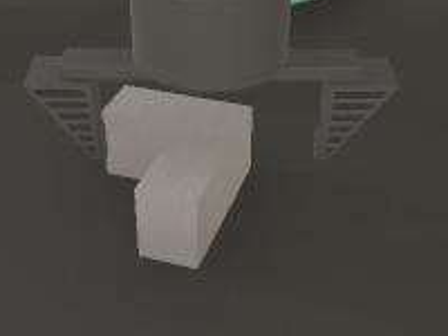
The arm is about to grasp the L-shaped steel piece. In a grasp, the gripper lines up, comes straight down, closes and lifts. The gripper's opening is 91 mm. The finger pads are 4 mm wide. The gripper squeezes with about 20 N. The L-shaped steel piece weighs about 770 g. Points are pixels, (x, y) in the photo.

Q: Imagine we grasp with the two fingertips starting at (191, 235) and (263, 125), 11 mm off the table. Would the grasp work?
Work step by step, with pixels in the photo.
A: Way in: a finger hits the L-shaped steel piece at (192, 194).
Answer: No.
